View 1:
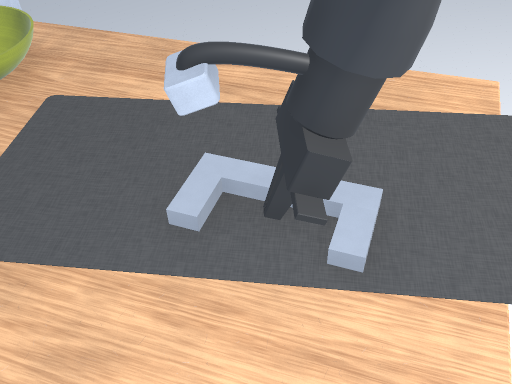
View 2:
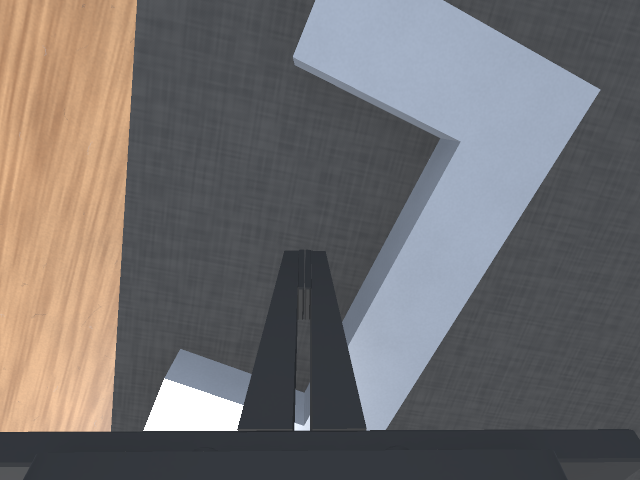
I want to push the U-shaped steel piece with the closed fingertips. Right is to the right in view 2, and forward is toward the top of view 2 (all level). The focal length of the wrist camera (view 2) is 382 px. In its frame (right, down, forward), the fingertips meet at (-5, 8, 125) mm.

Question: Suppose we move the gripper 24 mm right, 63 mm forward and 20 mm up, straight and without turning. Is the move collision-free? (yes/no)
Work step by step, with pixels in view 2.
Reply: Path of the gripper's tip: (304, 265) to (407, 40)
Height above the table: 11 mm to 32 mm
Nothing is in the way.
Answer: yes
